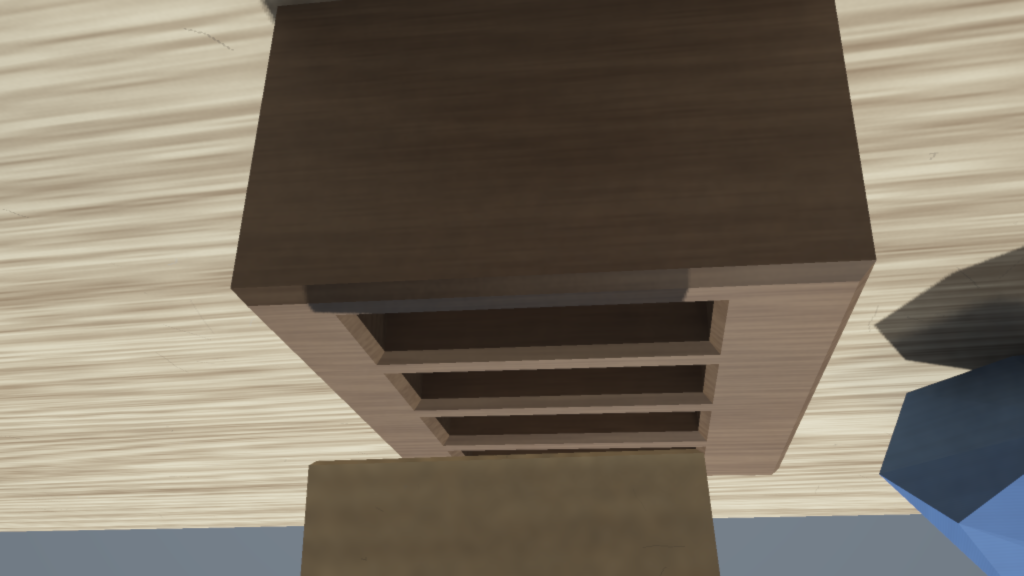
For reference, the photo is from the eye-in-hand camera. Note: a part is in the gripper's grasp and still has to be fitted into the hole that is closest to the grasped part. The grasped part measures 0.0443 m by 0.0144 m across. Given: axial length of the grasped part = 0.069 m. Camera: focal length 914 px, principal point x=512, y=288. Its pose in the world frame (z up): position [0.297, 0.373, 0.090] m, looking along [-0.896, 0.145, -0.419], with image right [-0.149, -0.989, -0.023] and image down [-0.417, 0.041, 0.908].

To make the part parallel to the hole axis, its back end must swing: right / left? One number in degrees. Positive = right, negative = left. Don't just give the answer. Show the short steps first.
Leading end at x=507, y=471
10 mm back along its center line: x=509, y=556
If it were straight, that would be at x=504, y=557
The difference has a component of 4.7 px right
At about 8.74 px/mm, that's 4.7 / 8.74 = 0.5 mm
Its back end leans asin(0.5 / 10) = 3° that way, so its leading end points left
So: -3

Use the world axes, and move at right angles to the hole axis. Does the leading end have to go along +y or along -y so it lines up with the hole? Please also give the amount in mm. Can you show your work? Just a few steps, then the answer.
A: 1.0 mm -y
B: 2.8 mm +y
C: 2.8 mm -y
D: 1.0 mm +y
Move right ≈ 3.2 mm, along [-0.14, -0.99, 0.00]
Move to the far side ≈ 2.5 mm, along [-0.99, 0.14, 0.00]
y: 3.2 × -0.99 + 2.5 × 0.14 = -2.8 mm
So: C

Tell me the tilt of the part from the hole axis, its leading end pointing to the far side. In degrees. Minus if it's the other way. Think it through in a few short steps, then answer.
Leading end at x=507, y=471
10 mm back along its center line: x=509, y=556
If it were straight, that would be at x=504, y=557
The difference has a component of 0.6 px to the near side
At about 1.33 px/mm, that's 0.6 / 1.33 = 0.5 mm
Its back end leans asin(0.5 / 10) = 3° that way, so its leading end points to the far side
So: 3

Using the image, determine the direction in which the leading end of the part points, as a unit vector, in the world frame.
[-0.04, 0.06, -1.00]

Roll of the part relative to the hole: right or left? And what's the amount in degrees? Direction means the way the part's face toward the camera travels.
right, 8 deg

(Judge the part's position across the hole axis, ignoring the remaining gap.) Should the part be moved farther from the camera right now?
Yes

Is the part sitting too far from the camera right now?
No

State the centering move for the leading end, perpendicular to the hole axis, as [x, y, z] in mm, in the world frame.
[-2.9, -2.8, 0.0]

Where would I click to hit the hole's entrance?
x=535, y=335

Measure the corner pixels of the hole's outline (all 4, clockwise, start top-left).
x=350, y=319, x=715, y=305, x=709, y=351, x=383, y=361

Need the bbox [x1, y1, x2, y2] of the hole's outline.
[350, 305, 715, 361]

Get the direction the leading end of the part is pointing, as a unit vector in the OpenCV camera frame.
[-0.03, -0.89, 0.46]

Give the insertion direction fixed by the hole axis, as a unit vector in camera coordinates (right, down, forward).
[0.02, -0.91, 0.42]

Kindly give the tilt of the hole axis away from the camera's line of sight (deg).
68 deg

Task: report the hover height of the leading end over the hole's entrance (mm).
18.5 mm

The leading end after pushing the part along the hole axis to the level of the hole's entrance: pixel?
x=510, y=328
